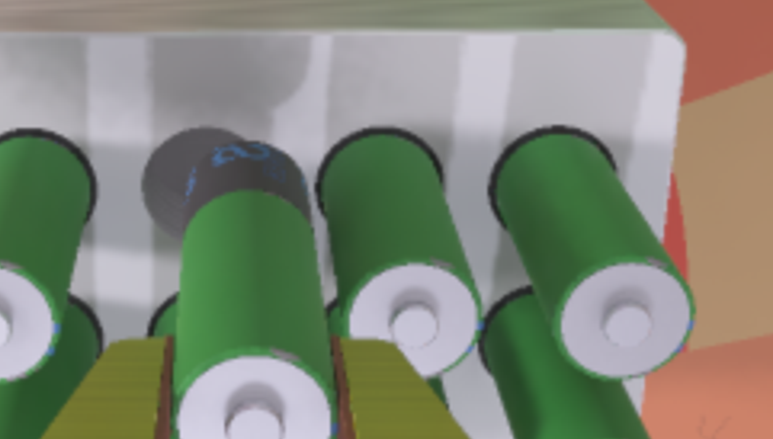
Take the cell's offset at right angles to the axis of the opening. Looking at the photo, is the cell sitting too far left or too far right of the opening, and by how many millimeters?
Too far right, 4.9 mm

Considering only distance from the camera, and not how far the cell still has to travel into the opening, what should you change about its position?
Move it farther from the camera
